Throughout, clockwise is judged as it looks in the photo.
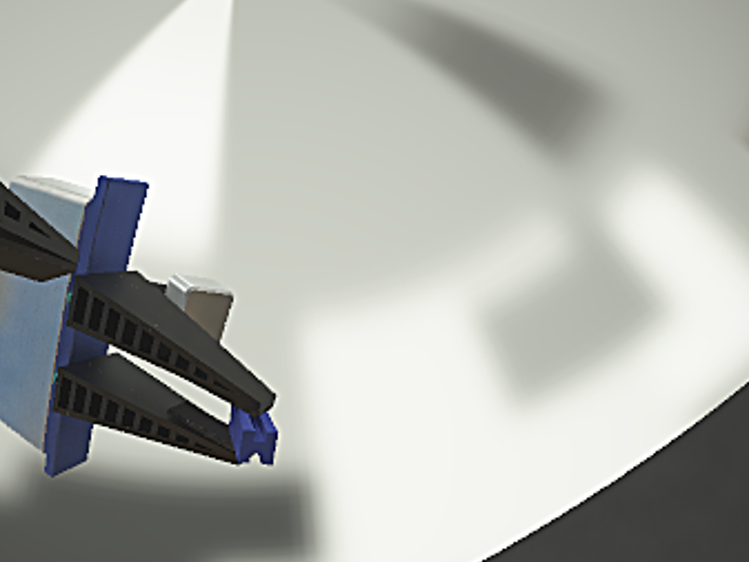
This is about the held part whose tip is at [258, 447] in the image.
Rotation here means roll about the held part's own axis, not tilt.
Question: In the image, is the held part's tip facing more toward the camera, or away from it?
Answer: Toward
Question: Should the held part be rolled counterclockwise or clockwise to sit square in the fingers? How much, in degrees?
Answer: 8.7 deg clockwise
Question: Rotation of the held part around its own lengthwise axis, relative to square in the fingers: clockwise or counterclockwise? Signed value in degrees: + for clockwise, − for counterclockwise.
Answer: -8.7
